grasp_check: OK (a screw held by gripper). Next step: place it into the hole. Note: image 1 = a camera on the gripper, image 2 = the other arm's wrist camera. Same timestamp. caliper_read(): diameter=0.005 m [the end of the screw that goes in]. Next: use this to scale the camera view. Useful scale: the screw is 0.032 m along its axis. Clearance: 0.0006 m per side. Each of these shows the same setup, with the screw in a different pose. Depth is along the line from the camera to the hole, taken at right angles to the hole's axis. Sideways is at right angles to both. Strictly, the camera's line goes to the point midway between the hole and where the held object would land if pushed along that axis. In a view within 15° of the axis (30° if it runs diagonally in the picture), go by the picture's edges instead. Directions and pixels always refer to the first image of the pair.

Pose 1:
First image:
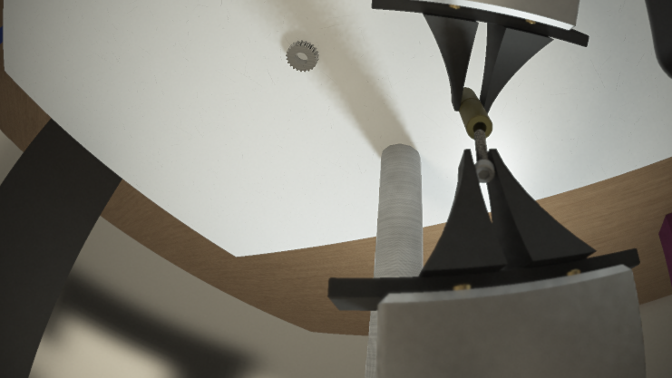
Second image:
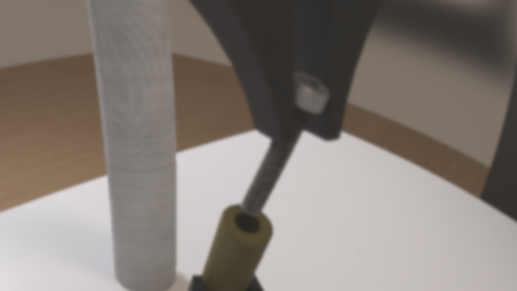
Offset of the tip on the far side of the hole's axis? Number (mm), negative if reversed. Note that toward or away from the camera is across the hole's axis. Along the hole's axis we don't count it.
1.1

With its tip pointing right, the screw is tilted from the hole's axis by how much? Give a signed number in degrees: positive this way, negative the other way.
7

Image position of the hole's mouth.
(479, 128)

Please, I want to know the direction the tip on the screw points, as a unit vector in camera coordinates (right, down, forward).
[0.35, -0.54, 0.77]

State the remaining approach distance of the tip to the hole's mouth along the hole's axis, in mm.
2.9 mm

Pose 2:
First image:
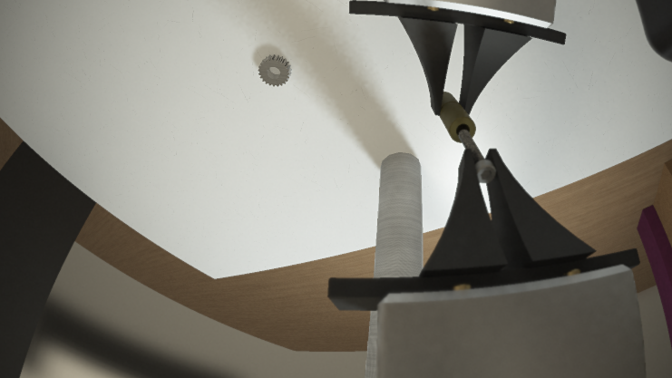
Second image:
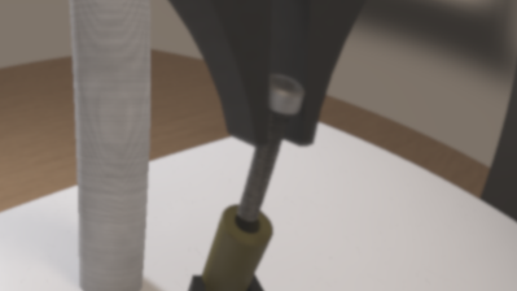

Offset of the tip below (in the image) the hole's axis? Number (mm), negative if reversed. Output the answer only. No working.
1.2

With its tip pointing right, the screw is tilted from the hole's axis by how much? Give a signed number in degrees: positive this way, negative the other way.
-1

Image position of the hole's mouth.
(462, 130)

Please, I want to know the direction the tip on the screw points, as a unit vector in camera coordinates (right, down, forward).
[0.11, -0.53, 0.84]

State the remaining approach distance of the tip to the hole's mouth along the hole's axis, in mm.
1.7 mm

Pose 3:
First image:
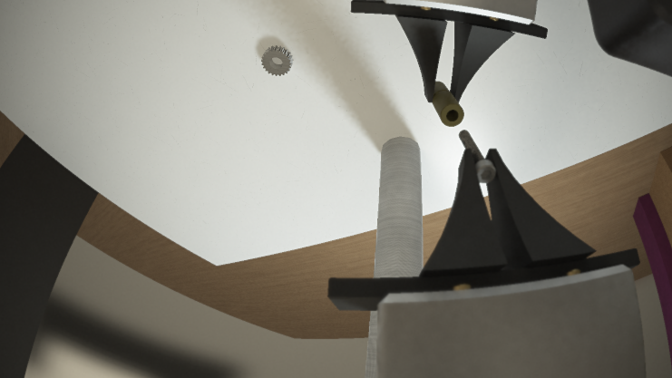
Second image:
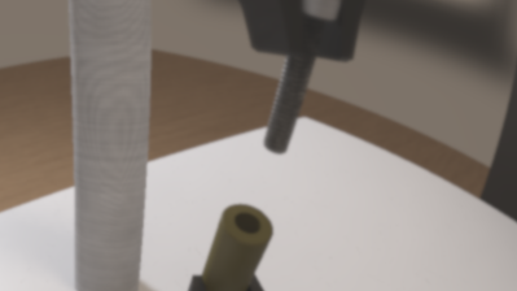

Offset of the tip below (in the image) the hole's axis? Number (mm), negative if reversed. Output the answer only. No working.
0.0

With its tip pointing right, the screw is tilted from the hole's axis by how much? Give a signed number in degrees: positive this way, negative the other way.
0

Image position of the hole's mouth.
(452, 115)

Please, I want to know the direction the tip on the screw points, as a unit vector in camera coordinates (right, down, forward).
[0.11, -0.53, 0.84]

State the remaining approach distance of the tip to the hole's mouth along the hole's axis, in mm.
21.0 mm

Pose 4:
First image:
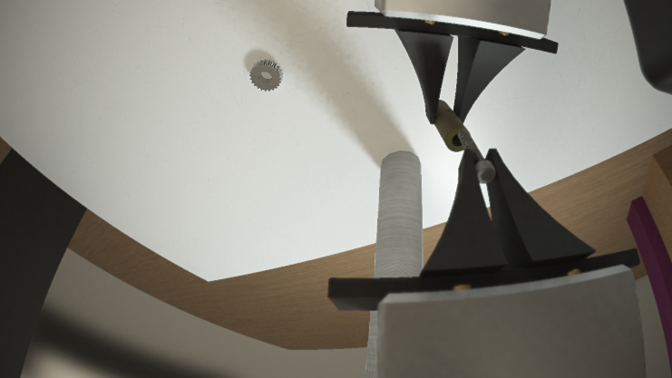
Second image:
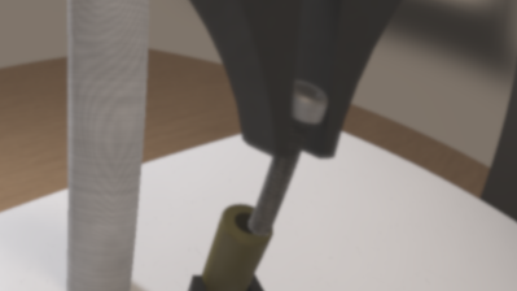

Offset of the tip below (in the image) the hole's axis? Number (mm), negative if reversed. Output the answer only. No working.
-5.1

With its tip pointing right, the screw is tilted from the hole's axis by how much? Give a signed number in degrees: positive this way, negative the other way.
1

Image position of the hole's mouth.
(458, 140)

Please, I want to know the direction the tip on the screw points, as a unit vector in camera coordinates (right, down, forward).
[0.10, -0.55, 0.83]

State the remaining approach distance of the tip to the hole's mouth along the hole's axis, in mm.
4.1 mm

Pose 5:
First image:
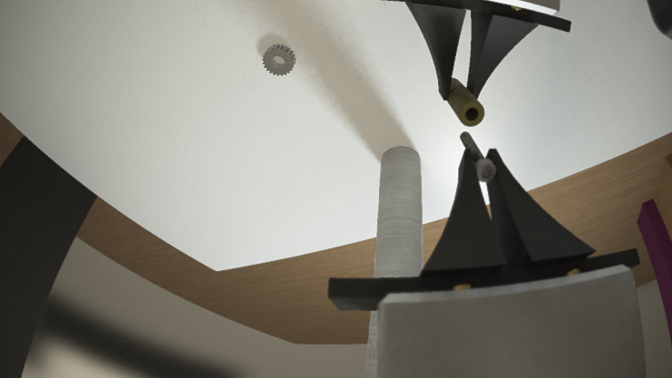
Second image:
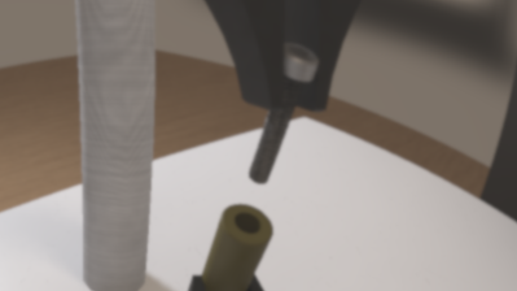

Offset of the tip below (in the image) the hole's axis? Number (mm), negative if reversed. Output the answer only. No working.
8.2

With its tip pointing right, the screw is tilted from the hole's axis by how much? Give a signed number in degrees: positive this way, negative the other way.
1

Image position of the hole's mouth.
(471, 114)

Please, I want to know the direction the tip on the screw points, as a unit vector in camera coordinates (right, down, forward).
[0.13, -0.50, 0.86]

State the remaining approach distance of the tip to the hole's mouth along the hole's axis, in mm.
5.9 mm

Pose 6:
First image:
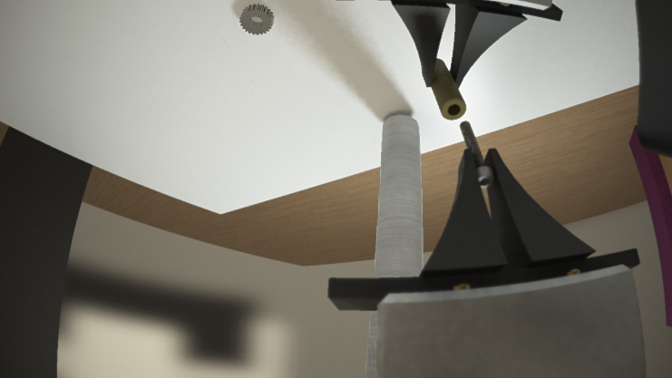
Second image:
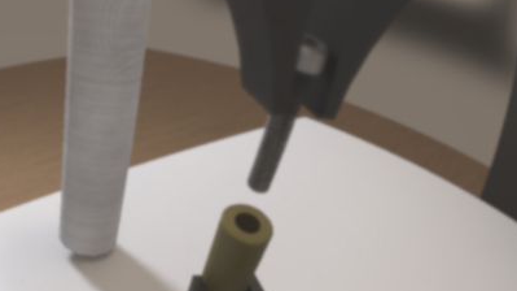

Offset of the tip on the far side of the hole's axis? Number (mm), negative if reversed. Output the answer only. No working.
-0.1

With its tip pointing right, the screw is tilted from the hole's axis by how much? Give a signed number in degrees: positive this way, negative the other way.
1

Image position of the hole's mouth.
(454, 110)

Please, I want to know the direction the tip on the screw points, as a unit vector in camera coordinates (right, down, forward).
[0.07, -0.73, 0.68]

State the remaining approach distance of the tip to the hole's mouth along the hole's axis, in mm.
11.9 mm
